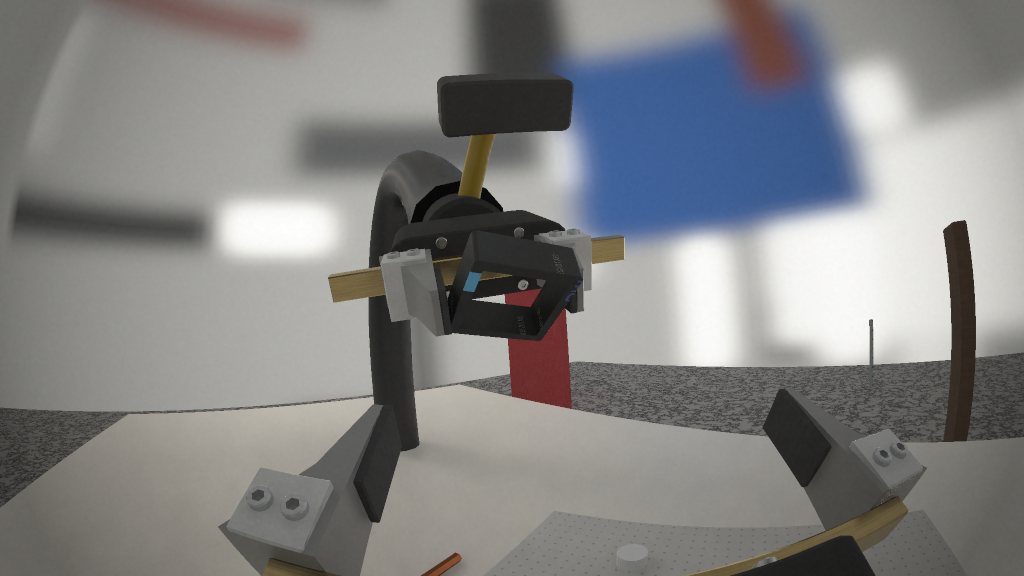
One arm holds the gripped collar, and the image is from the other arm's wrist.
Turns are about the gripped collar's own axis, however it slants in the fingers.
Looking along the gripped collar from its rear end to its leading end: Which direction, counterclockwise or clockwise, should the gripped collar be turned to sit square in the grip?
clockwise

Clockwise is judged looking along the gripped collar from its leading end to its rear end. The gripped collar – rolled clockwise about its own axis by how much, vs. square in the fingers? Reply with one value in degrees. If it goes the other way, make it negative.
16

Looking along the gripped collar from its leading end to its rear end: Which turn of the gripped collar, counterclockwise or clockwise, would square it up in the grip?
counterclockwise
